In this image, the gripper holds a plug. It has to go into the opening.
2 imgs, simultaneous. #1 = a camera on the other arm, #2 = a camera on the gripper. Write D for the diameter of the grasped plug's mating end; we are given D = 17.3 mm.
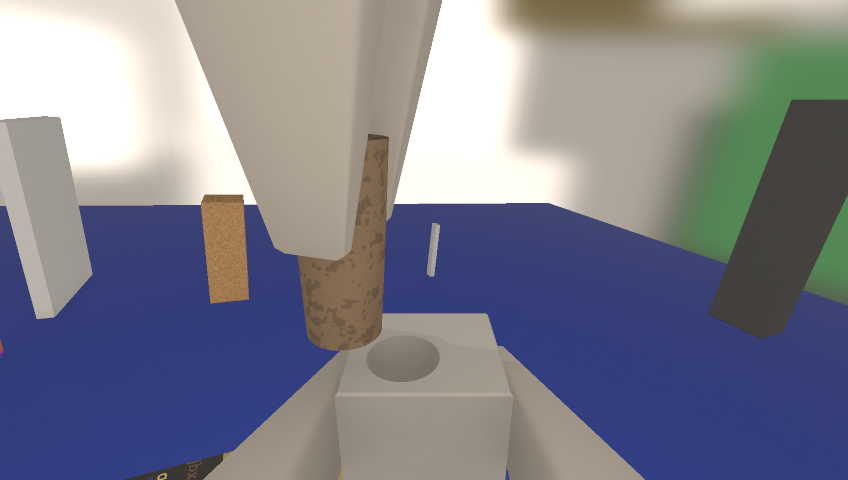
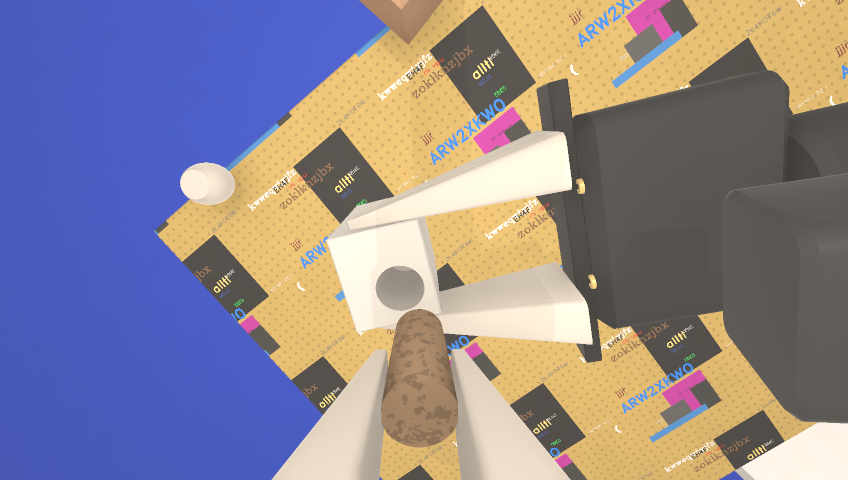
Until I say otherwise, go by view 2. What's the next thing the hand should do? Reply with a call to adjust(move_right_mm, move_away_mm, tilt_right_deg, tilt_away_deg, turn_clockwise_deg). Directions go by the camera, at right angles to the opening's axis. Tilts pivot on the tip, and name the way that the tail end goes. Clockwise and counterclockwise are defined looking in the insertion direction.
adjust(-7.5, -10.4, 0, 2, 0)
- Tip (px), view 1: (345,327)
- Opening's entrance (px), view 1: (403,356)
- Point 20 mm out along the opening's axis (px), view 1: (401,280)
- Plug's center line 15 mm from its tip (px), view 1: (342,264)
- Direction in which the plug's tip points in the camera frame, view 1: [-0.04, 0.94, 0.34]
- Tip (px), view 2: (419,330)
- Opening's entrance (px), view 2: (400,288)
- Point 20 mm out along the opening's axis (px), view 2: (396,315)
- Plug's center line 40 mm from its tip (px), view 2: (419,413)
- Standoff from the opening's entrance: 10 mm
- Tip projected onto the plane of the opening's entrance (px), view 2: (419,316)
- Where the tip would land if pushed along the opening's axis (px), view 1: (348,367)
